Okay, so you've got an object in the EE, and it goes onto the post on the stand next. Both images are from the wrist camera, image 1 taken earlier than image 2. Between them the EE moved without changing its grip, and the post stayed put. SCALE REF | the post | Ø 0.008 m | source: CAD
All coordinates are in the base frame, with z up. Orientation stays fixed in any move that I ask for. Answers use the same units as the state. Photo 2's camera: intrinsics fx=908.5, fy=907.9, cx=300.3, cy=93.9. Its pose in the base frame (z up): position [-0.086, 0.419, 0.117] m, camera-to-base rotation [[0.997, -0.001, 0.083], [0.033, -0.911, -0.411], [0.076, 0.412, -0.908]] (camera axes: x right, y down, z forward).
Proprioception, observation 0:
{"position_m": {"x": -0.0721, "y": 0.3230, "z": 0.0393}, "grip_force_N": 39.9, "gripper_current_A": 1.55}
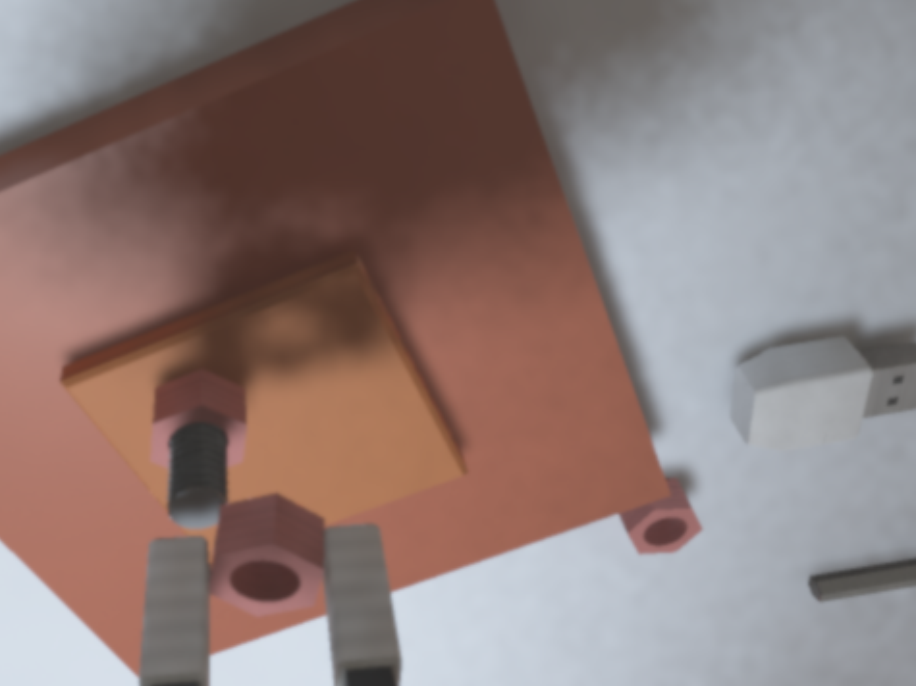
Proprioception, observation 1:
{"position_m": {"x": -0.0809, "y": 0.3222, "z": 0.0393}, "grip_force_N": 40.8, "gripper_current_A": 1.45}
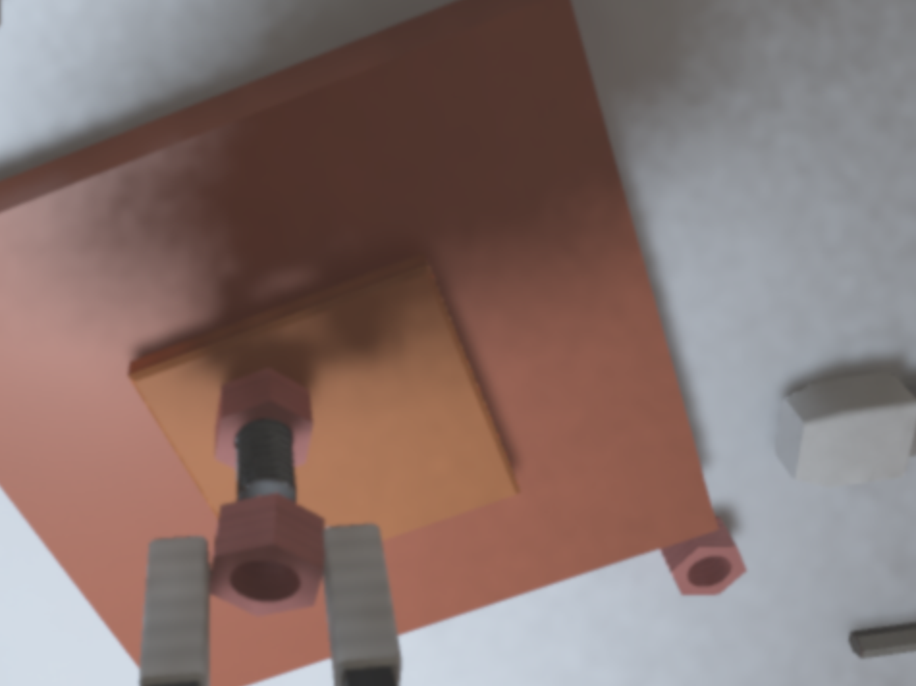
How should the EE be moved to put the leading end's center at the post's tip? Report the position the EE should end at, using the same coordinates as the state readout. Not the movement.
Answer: {"x": -0.0809, "y": 0.3213, "z": 0.0349}
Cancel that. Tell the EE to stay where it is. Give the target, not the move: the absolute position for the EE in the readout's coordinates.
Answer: {"x": -0.0809, "y": 0.3222, "z": 0.0393}
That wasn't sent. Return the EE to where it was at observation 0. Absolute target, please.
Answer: {"x": -0.0721, "y": 0.3230, "z": 0.0393}
